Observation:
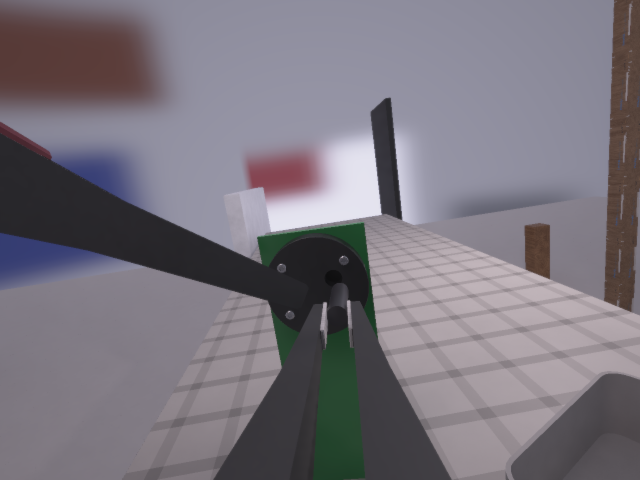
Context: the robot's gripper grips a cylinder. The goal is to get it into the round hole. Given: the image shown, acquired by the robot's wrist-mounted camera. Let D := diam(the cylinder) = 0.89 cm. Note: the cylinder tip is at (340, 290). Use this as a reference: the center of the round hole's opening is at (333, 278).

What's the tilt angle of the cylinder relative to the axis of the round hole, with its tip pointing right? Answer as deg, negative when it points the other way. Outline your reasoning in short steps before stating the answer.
Tip at (340, 290)
30 mm back along its center line: (337, 310)
If it were straight, that would be at (340, 315)
The difference has a component of 2.6 px left
At about 2.28 px/mm, that's 2.6 / 2.28 = 1.1 mm
Its tail end leans asin(1.1 / 30) = 2° that way, so its tip points right
So: 2
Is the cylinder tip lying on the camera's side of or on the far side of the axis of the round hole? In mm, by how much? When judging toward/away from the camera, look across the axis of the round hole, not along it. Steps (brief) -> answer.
Tip at (340, 290), round hole at (333, 278)
Gap along the axis ≈ 23.2 mm
Pushed straight in, it lands at (339, 276)
Its miss has a component of 1.6 px towards the camera
Scale that way ≈ 1.58 px/mm
Offset = 1.6 / 1.58 = 1.0 mm
So: Camera's side, 1.0 mm
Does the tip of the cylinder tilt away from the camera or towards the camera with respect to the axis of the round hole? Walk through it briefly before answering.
If it were straight, the cylinder would be seen about 21° from end-on
It's seen about 17° from end-on
Its tail end leans 21 - 17 = 4° towards the camera, so its tip points away from the camera
So: Away
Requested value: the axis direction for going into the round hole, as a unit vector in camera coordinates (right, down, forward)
[0.06, -0.21, 0.98]
